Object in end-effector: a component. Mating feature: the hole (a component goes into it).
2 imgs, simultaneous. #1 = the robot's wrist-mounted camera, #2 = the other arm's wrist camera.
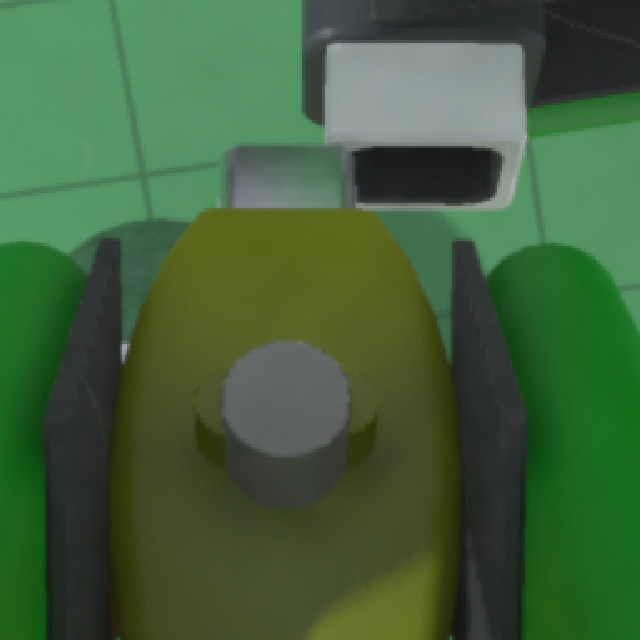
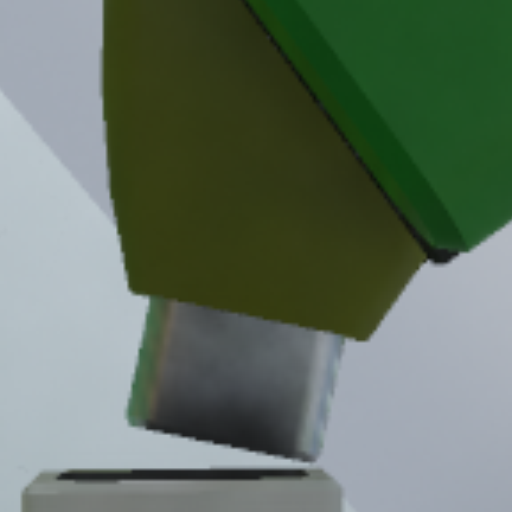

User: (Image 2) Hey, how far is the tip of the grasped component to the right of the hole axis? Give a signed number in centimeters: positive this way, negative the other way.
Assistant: +0.16
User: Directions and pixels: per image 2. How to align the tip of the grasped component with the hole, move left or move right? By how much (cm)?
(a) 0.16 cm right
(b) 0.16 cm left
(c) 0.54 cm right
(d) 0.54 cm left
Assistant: b
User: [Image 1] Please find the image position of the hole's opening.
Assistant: (422, 176)
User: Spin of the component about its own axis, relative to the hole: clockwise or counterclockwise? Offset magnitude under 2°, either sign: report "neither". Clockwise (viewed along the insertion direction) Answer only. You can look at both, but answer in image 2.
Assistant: neither
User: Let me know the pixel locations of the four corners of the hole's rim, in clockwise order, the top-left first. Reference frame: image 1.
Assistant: (352, 147), (500, 148), (488, 203), (348, 202)
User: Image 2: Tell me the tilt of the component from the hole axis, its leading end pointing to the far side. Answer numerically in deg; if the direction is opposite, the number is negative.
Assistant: 0
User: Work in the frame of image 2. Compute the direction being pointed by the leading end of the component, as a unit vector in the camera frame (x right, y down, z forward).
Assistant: [-0.20, 0.98, -0.02]
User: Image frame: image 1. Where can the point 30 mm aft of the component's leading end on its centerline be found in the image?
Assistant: (285, 625)
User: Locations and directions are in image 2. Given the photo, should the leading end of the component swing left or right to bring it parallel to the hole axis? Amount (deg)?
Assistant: Right, 12°
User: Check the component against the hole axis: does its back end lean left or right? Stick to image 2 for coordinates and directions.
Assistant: Right
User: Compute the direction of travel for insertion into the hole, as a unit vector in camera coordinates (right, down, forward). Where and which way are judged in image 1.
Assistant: [0.00, -0.89, 0.46]
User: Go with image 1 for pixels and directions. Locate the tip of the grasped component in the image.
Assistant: (287, 180)
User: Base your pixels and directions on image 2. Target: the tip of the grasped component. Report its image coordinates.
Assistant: (220, 442)
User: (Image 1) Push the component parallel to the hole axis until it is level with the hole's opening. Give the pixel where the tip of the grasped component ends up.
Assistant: (287, 165)
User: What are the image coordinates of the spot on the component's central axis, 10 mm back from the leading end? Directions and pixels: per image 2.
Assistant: (267, 217)
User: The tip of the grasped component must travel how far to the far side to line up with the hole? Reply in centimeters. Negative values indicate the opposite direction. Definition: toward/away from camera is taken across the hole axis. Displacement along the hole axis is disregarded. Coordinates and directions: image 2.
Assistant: -0.88
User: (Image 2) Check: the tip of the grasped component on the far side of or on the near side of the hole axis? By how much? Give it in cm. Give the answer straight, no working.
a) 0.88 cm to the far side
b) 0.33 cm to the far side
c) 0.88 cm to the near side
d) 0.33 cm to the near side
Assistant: a
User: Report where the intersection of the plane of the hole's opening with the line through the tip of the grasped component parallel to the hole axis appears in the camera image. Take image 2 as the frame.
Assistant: (220, 465)
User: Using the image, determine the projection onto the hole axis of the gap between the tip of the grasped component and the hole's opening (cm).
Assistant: 0.10 cm
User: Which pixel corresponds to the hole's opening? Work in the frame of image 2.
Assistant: (182, 474)
